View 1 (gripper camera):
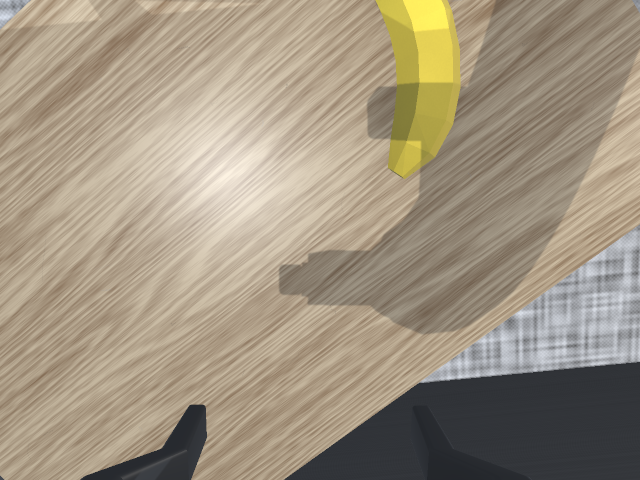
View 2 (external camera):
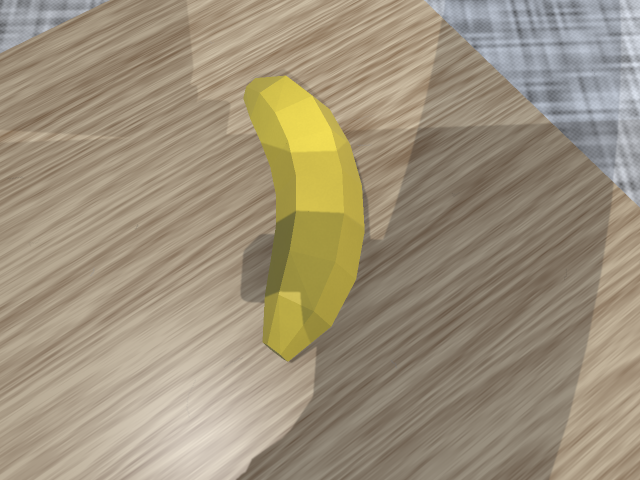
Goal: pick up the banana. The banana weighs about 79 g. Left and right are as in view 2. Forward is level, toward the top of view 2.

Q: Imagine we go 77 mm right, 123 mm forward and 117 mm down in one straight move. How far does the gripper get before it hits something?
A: All the way
